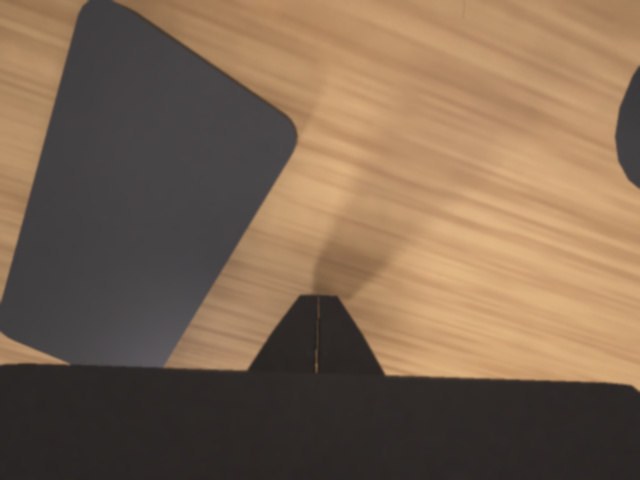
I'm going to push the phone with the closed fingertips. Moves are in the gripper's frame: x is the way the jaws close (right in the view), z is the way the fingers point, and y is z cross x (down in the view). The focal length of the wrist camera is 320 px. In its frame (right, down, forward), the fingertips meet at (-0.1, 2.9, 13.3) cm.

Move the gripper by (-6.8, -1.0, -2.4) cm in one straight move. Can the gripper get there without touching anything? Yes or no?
Yes

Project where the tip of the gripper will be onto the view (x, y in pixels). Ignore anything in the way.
(113, 322)

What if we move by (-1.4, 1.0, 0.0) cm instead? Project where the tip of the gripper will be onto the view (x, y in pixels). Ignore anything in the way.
(285, 326)

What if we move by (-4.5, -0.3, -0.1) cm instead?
(207, 300)
